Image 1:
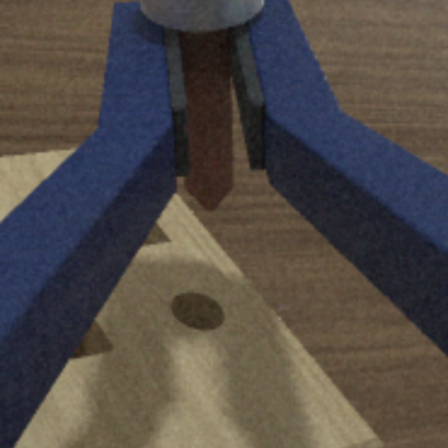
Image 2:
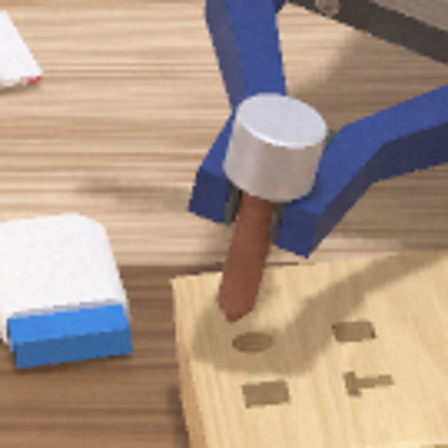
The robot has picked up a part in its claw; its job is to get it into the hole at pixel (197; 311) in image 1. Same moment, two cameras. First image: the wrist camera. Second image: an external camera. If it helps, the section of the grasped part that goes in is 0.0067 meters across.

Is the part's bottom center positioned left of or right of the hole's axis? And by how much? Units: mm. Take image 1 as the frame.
left, 2.5 mm
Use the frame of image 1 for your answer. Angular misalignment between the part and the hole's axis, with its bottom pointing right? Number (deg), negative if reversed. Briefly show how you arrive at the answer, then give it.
Bottom at (210, 208)
30 mm back along its center line: (202, 11)
If it were straight, that would be at (270, 15)
The difference has a component of 65.4 px left
At about 8.04 px/mm, that's 65.4 / 8.04 = 8.1 mm
Its rear end leans asin(8.1 / 30) = 16° that way, so its bottom points right
Final answer: +16
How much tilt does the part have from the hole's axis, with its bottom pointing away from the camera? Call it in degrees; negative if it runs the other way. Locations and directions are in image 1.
+4
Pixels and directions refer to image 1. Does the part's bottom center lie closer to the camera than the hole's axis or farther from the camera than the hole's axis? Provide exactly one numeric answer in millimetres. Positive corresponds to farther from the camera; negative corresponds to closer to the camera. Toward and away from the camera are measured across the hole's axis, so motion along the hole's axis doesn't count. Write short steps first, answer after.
Image 1: bottom at (210, 208), hole at (197, 311)
Image 2: bottom at (230, 320), hole at (253, 342)
Let g be the gap along the axis, d the offset away from image 1's camera, and s the offset to the right in image 1
s ≈ -2.5 mm
In image 1 it looks 13.4 mm out along the axis: 0.79 g + 0.62 d + 0.01 s = 13.4
In image 2 it looks 3.9 mm out along the axis: 0.86 g - 0.4 d + 0.31 s = 3.9
Solving: g = 9.7 mm, d = 9.2 mm
Final answer: +9.2
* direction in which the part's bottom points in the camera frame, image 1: [0.04, 0.88, 0.47]
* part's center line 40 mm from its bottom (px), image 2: (279, 131)
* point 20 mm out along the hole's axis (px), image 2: (246, 243)
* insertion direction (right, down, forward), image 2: [-0.03, 0.83, 0.56]
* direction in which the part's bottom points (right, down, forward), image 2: [-0.30, 0.76, 0.58]
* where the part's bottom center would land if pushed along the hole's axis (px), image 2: (234, 369)
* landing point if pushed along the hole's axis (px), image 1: (192, 265)
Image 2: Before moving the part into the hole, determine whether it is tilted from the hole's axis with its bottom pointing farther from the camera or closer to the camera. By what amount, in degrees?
farther, 6°
